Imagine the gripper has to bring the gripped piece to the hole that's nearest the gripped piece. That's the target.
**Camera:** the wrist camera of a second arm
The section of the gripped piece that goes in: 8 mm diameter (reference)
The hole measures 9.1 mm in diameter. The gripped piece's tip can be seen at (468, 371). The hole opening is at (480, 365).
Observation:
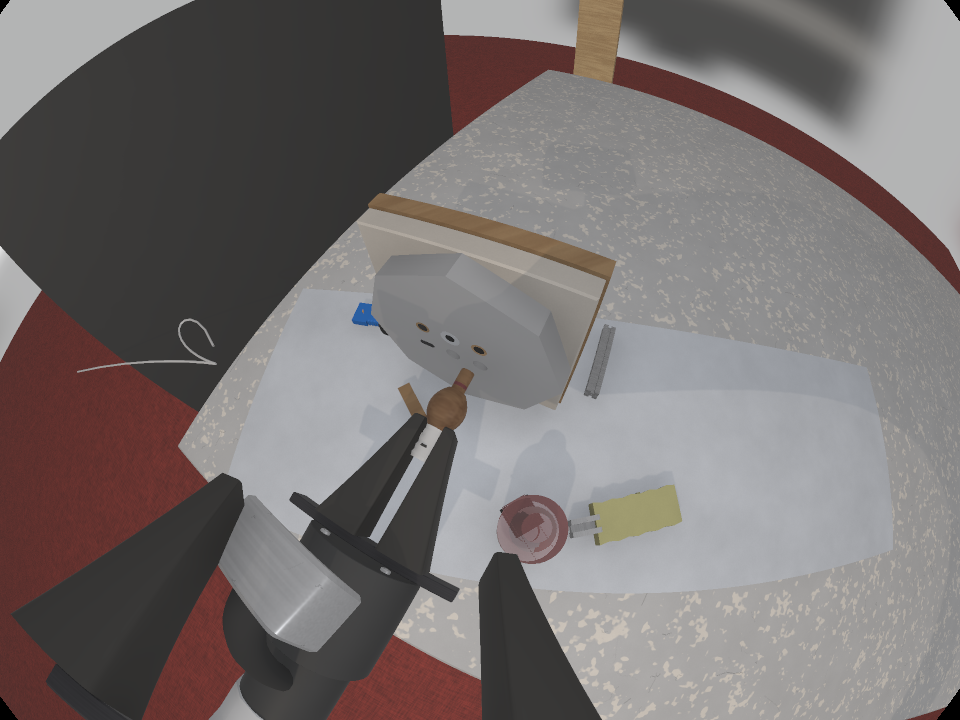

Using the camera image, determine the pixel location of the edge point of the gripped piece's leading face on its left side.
(461, 368)

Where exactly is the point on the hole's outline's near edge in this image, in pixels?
(481, 362)

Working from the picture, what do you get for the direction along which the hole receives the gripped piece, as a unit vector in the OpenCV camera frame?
[0.45, -0.79, 0.42]

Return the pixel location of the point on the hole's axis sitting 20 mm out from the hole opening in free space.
(463, 395)

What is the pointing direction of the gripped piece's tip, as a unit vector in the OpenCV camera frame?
[0.46, -0.83, 0.31]

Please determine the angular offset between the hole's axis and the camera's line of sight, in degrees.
66°

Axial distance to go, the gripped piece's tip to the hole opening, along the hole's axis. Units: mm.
6.8 mm

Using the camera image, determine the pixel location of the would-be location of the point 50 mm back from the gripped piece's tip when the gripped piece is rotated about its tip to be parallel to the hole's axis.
(423, 450)

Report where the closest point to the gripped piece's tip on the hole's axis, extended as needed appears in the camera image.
(474, 375)

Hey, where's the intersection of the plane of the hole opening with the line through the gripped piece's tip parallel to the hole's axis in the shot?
(473, 361)

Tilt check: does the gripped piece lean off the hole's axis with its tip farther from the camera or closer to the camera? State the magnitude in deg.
Closer, 7°

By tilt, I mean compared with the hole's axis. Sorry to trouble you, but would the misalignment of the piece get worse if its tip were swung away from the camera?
No
